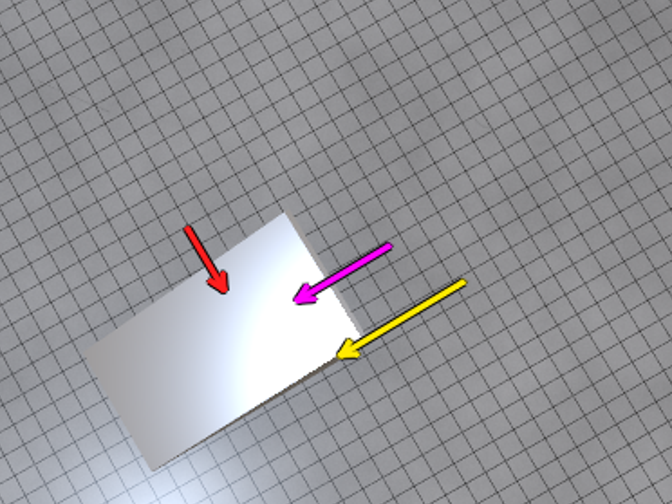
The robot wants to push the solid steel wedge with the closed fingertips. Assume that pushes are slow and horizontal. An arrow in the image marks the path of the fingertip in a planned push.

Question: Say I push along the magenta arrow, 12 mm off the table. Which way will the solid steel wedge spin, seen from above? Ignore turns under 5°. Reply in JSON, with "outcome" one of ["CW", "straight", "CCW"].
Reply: {"outcome": "straight"}
